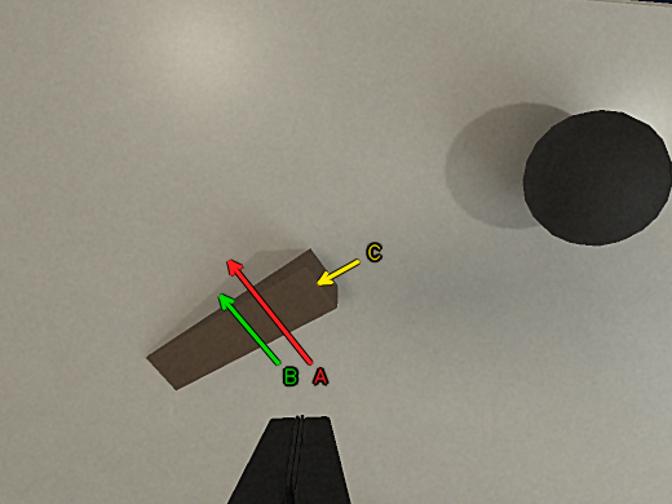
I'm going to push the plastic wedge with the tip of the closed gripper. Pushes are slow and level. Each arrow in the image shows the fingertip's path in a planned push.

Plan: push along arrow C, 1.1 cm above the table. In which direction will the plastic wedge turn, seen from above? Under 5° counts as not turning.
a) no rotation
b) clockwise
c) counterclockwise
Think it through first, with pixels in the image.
The push goes from [357, 261] to [319, 282].
In the image, it goes mostly left.
The center of mass is at [260, 314].
The push's line passes through the center of mass.
Pushing left, through the center of mass, slides it with almost no turn.
Answer: a
